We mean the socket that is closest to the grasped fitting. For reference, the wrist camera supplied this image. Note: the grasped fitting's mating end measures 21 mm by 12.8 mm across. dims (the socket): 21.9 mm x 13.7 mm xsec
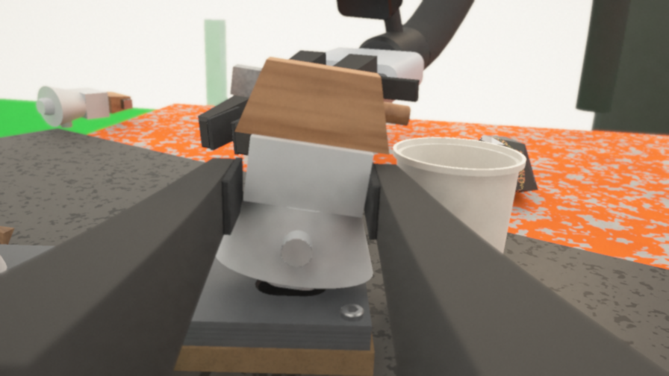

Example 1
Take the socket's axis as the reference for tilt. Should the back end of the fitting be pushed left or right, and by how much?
Left, 7°
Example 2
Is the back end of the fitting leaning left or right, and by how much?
Right, 7°
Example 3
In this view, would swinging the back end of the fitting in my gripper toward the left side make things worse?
No
